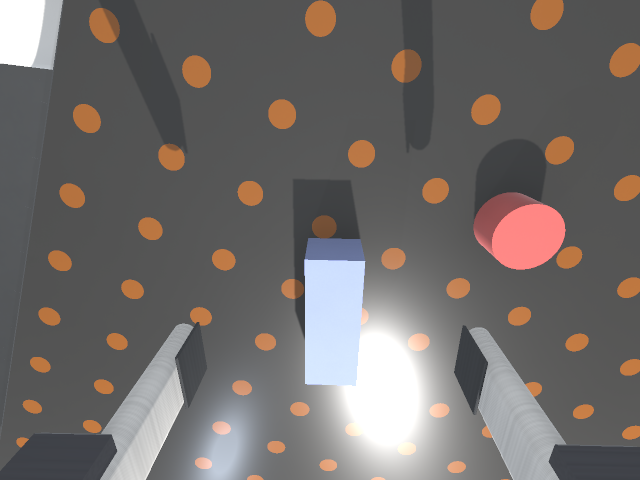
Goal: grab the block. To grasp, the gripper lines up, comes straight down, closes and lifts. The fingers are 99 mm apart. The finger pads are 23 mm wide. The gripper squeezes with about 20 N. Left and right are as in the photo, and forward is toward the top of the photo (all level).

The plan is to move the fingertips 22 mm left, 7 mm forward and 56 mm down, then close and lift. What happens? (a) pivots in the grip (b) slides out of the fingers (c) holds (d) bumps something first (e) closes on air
c

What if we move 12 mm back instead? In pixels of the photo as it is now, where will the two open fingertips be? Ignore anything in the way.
[207, 368] and [453, 372]

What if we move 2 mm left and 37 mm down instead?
[225, 295] and [426, 297]

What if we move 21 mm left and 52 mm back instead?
[172, 436] and [391, 441]

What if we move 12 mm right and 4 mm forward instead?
[232, 337] and [491, 341]

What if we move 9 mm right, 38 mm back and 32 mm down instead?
[251, 364] and [441, 367]

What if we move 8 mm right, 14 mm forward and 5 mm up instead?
[215, 323] and [492, 327]
